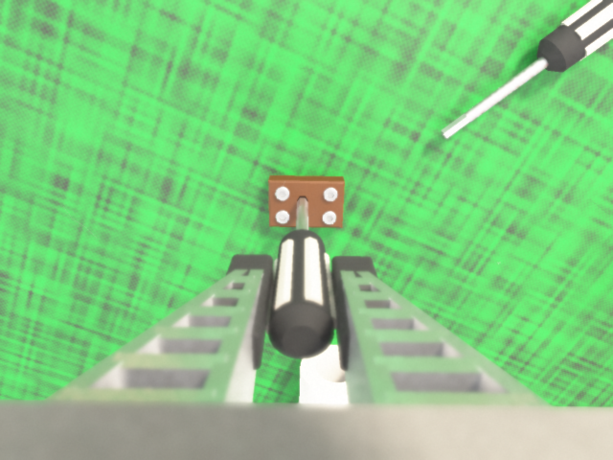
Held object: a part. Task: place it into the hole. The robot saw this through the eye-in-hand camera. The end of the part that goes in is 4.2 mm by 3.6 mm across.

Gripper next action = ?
It's lined up and straight, so guide it straight in.
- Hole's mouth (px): (302, 200)
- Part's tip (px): (302, 202)
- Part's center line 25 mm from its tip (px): (302, 226)
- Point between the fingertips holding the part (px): (302, 269)
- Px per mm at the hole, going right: 2.5
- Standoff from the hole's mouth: 1.8 mm
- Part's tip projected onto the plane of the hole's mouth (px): (302, 200)
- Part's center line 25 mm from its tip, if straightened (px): (301, 226)
